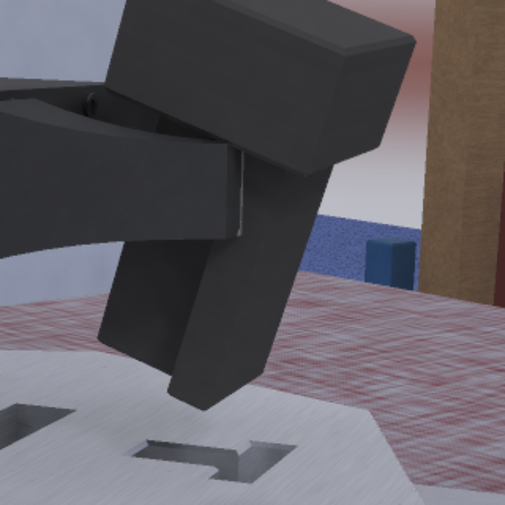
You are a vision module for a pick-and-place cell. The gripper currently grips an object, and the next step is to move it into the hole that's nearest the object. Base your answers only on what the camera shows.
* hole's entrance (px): [203, 455]
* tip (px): [171, 364]
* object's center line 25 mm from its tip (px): [204, 256]
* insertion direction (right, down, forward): [-0.03, 0.94, 0.33]
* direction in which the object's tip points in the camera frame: [-0.30, 0.83, 0.47]
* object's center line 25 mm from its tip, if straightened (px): [172, 246]
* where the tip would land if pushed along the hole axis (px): [170, 457]
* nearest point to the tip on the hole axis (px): [205, 363]
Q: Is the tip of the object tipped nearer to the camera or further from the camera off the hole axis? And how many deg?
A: 11° further
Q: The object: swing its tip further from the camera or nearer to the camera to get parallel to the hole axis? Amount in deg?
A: 11° nearer
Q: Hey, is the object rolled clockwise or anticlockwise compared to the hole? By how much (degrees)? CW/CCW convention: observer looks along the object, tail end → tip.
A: 3° clockwise
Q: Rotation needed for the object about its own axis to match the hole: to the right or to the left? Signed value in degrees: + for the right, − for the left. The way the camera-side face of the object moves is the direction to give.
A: 3
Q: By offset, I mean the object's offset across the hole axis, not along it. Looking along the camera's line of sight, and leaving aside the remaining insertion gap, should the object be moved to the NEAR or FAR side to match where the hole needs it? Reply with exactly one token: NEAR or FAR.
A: FAR
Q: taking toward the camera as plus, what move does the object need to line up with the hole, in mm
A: -2.1 mm
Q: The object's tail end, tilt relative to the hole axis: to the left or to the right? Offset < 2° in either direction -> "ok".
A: right
